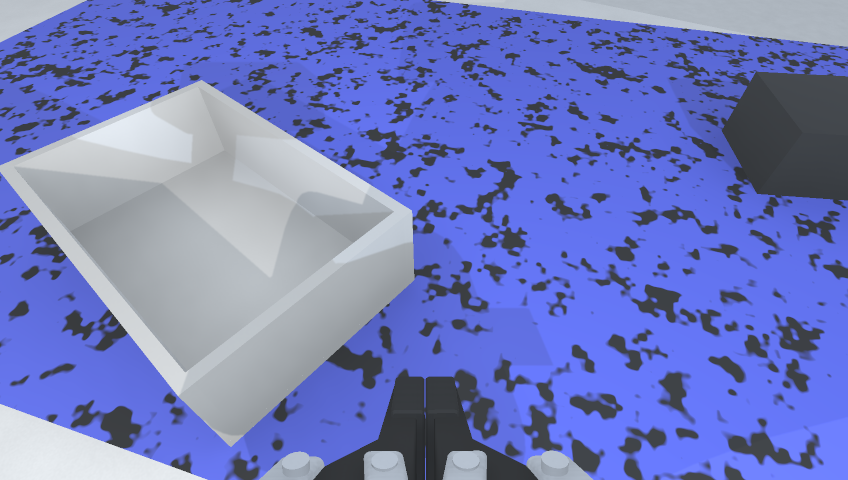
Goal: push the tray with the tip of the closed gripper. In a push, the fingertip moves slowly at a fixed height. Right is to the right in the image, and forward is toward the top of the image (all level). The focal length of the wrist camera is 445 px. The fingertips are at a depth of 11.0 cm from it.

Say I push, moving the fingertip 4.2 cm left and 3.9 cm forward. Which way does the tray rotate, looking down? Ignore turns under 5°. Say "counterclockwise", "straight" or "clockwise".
straight
